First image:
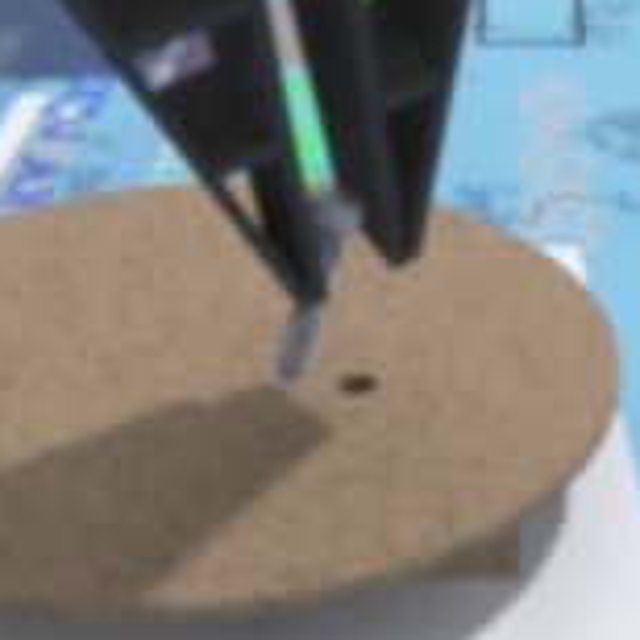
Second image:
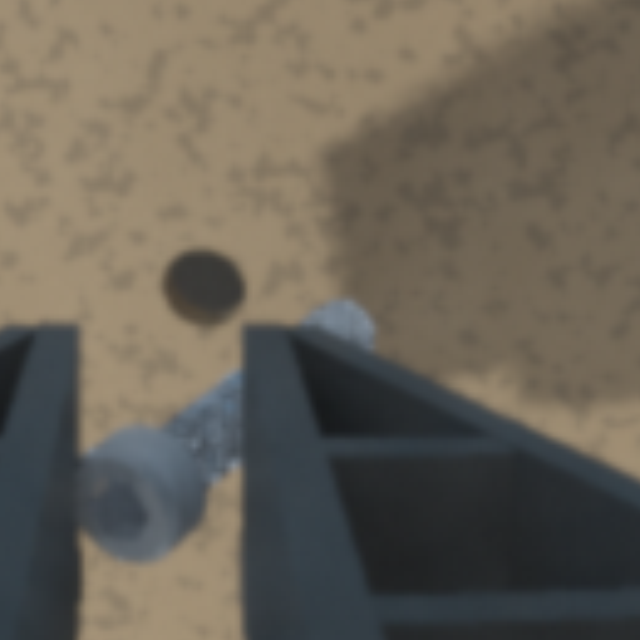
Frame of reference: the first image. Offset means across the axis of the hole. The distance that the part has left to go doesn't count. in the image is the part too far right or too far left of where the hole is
too far left
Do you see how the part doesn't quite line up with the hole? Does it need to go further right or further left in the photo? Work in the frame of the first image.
It needs to go further right.
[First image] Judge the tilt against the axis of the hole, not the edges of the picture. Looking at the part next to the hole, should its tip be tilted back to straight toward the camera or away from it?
Its tip should be tilted back away from the camera.
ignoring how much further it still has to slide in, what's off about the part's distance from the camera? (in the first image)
it's too close
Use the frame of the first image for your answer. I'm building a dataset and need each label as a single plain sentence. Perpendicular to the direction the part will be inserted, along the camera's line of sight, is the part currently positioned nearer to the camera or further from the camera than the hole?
It is positioned nearer to the camera.
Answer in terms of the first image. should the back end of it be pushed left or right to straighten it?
left
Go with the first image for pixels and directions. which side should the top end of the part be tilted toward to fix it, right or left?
left
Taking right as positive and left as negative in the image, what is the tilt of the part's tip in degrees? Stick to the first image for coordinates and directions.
-17.6°
